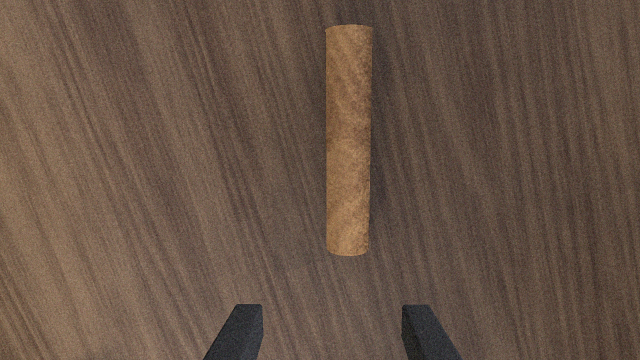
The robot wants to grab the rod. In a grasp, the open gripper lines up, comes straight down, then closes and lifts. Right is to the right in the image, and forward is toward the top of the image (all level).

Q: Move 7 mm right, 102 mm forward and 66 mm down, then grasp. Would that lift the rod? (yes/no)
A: no
